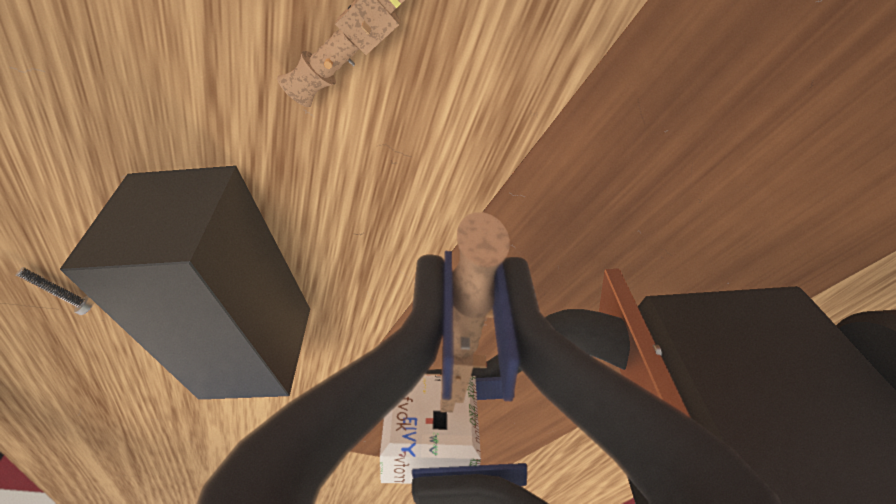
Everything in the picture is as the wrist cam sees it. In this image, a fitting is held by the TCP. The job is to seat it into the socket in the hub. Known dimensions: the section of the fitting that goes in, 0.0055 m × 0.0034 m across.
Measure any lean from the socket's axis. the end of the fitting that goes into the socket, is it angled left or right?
left
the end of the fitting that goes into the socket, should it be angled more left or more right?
right
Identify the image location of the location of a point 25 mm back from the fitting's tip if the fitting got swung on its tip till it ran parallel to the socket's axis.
[452, 341]
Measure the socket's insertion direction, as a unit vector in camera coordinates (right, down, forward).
[-0.06, 0.81, 0.59]
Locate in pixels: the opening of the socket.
[440, 420]
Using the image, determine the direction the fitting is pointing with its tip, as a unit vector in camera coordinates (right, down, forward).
[-0.11, 0.73, 0.67]
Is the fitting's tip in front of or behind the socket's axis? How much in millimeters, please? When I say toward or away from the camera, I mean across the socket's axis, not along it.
0.0 mm
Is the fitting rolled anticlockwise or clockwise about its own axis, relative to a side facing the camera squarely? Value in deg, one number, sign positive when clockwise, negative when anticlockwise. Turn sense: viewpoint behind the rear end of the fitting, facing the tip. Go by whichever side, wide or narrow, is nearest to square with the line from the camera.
-11
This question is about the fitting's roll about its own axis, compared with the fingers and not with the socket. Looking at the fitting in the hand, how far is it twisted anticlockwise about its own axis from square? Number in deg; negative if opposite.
0
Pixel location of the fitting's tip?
[446, 404]
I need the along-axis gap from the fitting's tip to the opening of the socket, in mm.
7.2 mm
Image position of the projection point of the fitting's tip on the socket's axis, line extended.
[441, 404]
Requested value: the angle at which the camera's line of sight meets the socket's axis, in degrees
34°
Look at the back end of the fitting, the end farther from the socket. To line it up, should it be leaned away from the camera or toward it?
Away
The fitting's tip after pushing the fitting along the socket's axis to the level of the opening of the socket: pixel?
[444, 420]
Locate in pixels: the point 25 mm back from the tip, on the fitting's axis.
[458, 351]
